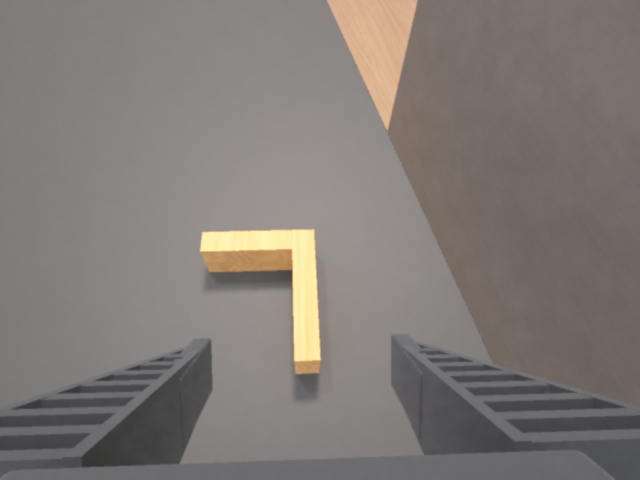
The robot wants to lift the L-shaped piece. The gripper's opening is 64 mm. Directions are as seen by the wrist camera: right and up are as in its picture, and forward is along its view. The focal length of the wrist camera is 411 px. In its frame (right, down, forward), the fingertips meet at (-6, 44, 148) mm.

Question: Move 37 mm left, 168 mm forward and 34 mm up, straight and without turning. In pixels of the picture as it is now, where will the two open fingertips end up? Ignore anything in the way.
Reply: (221, 253) and (305, 252)

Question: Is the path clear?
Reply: No.

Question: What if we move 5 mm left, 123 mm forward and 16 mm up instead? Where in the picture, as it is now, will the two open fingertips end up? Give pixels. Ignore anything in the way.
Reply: (254, 282) and (351, 281)

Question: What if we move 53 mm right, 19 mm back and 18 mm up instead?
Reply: (366, 325) and (567, 321)

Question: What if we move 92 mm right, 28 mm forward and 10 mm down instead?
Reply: (446, 367) and (592, 363)

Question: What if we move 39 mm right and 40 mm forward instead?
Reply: (321, 338) and (460, 335)

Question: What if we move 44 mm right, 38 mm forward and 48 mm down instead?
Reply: (333, 447) and (473, 442)

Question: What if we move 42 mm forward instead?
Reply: (236, 336) and (375, 333)
